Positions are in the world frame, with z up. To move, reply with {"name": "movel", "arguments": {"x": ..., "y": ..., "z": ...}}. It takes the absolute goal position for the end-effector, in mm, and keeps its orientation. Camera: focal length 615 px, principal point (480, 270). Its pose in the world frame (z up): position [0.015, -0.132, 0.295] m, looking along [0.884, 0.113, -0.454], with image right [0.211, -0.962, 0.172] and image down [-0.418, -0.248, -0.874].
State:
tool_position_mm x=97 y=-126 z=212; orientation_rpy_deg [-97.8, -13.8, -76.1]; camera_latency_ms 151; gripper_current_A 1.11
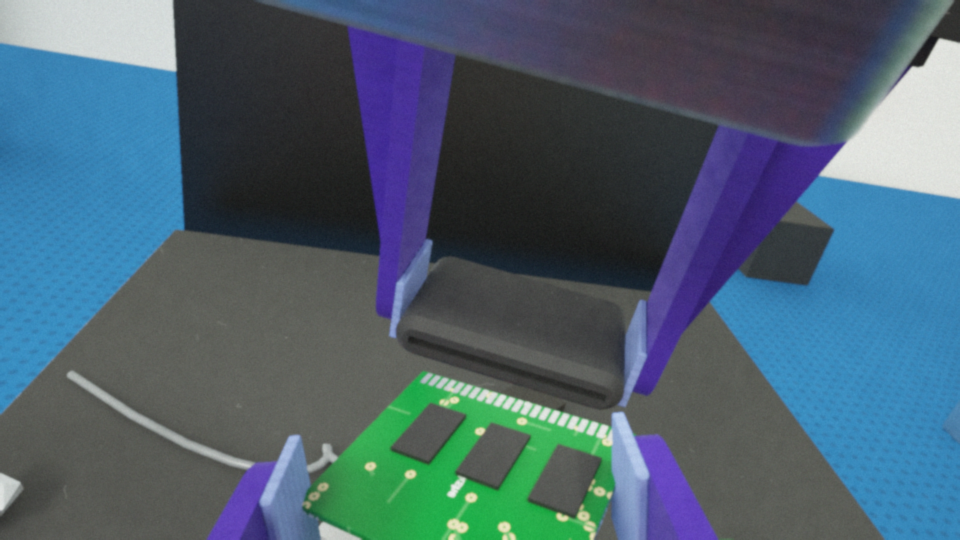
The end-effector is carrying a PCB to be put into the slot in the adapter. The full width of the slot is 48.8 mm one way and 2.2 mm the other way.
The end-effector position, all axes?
x=97 y=-126 z=212
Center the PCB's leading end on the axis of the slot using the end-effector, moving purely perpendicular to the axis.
{"name": "movel", "arguments": {"x": 97, "y": -120, "z": 208}}
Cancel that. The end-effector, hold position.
{"name": "movel", "arguments": {"x": 97, "y": -126, "z": 212}}
